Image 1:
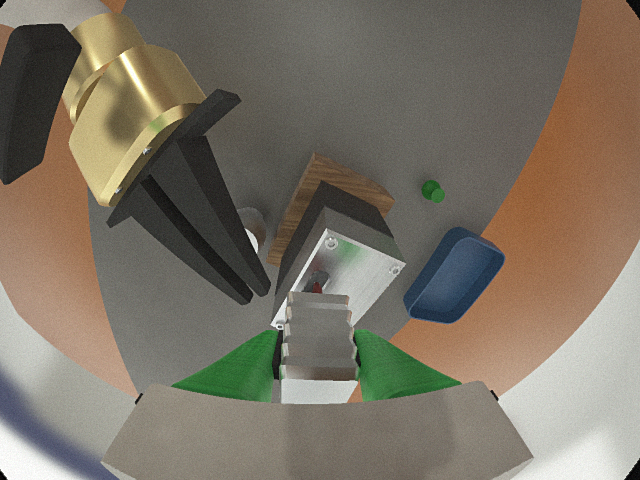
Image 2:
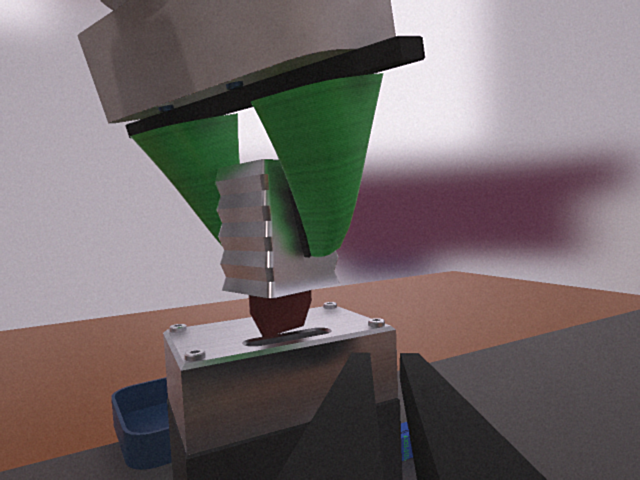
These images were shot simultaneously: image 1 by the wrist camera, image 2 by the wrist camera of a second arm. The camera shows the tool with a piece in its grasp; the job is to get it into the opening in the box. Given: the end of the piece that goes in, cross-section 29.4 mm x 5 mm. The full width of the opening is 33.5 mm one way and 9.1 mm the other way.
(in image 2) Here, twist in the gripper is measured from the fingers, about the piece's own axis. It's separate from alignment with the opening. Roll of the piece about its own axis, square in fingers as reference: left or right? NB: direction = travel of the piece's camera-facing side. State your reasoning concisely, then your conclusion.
Across its leading end, its midline runs from [263, 336] to [302, 325]
Square in the fingers, that would run from [265, 337] to [300, 324]
So it's rolled about 7° left
So: left

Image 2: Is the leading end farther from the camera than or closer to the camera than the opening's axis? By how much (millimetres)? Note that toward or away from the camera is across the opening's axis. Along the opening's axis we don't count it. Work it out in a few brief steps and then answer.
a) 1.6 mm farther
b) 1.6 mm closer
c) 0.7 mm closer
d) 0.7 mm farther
Image 2: leading end at [283, 330], opening at [288, 336]
Image 1: leading end at [315, 295], opening at [311, 292]
Let g be the gap along the axis, d the offset away from image 2's camera, and s the offset to the right in image 2
s ≈ -1.7 mm
In image 2 it looks 2.3 mm out along the axis: 0.96 g + 0.27 d = 2.3
In image 1 it looks 2.3 mm across the axis (right is positive): 0.7 d - 0.71 s = 2.3
Solving: g = 2.0 mm, d = 1.6 mm
So: a

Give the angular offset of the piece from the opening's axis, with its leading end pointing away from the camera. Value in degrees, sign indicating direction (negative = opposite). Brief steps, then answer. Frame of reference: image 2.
If it were straight, the piece would be seen about 75° from end-on
It's seen about 75° from end-on
Its back end leans 75 - 75 = 0°
So: 0

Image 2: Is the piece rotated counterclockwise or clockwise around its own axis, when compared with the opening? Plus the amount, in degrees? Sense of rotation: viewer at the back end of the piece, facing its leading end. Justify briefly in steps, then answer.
Across its leading end, its midline runs from [263, 336] to [302, 325]
Matched to the opening, that would run from [258, 334] to [307, 326]
So it's rolled about 20° counterclockwise
So: 20 deg counterclockwise

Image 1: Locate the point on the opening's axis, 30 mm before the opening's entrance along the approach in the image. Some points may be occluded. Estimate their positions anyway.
[310, 333]

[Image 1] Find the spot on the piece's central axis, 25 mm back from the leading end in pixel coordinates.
[315, 329]

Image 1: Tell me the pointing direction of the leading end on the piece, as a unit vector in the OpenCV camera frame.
[-0.01, -0.51, 0.86]

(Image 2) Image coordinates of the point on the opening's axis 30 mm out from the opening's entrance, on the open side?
[284, 257]

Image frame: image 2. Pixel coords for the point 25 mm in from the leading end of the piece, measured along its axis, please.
[280, 265]

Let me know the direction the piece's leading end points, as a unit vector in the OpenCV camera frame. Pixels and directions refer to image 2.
[0.05, 1.00, 0.08]

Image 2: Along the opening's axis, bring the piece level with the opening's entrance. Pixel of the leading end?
[284, 335]

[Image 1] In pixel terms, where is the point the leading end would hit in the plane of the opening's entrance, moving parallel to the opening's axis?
[315, 292]

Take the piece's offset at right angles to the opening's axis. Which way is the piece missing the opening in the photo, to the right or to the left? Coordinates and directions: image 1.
It's missing it to the right.

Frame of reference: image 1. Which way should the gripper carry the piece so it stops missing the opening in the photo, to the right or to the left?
It should carry it to the left.
